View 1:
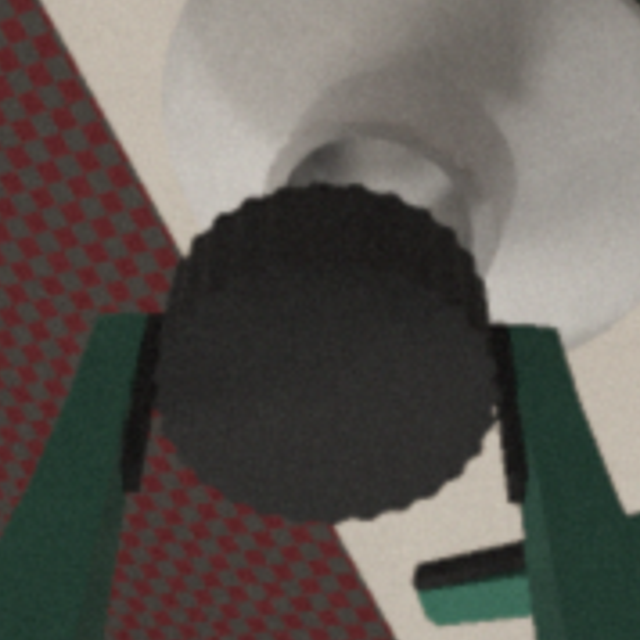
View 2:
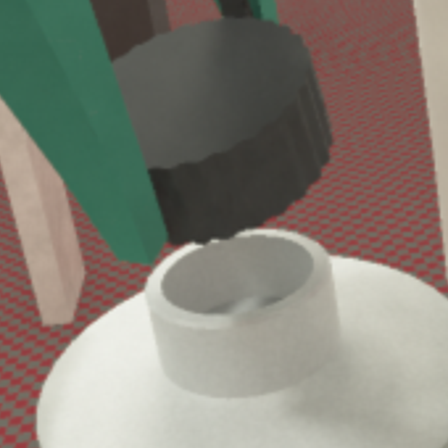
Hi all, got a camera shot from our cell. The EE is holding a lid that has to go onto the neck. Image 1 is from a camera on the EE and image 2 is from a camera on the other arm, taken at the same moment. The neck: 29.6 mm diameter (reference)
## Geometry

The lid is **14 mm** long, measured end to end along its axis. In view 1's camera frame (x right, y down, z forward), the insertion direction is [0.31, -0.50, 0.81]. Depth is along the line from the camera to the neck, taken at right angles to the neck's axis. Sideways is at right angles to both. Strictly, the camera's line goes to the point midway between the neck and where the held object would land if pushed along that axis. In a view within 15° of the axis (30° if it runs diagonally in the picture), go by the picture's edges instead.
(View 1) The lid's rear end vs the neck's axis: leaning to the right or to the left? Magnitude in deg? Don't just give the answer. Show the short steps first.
Leading end at x=327, y=316
10 mm back along its center line: x=326, y=375
If it were straight, that would be at x=298, y=372
The difference has a component of 26.4 px to the right
At about 9.56 px/mm, that's 26.4 / 9.56 = 2.8 mm
Its rear end leans asin(2.8 / 10) = 16° that way, so its leading end points to the left
=> 16° right
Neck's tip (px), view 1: x=375, y=224
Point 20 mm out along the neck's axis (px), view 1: x=324, y=322
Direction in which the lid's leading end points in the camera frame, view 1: [0.01, -0.52, 0.85]
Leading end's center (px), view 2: x=217, y=160
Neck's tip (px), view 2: x=236, y=272
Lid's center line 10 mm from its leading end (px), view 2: x=197, y=108
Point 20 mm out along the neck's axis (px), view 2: x=215, y=155
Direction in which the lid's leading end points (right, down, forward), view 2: [0.29, 0.78, 0.56]
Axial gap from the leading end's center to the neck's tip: 19.3 mm
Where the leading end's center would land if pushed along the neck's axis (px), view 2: x=238, y=272
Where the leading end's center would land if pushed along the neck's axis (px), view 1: x=376, y=222
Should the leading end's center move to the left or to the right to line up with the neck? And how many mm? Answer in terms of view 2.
0.2 mm left
